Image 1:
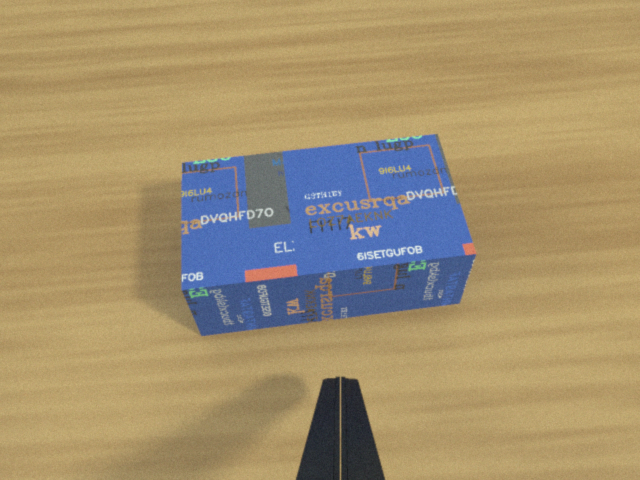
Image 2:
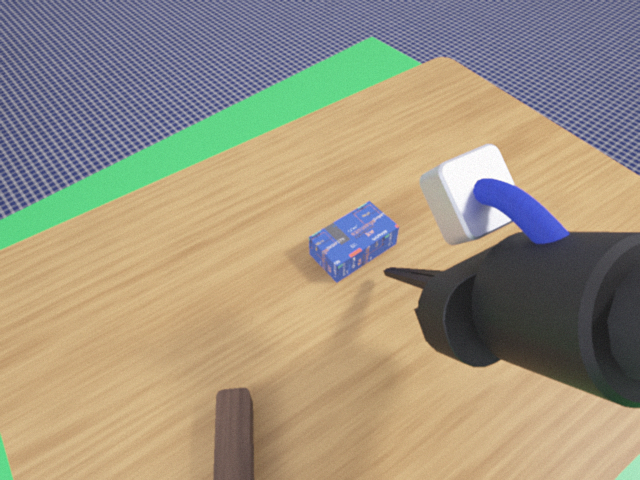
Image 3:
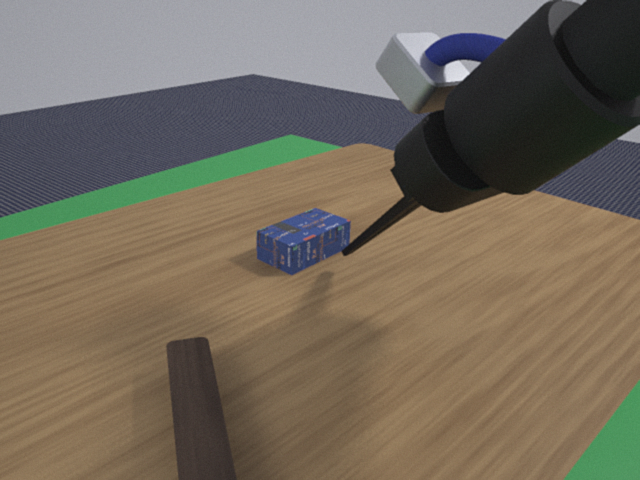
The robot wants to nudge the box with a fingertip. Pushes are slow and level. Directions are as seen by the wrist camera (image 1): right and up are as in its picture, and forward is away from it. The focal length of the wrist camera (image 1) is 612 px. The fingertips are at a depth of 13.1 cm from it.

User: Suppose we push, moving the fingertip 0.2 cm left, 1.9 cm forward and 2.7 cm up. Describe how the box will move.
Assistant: It slides along with almost no turn.
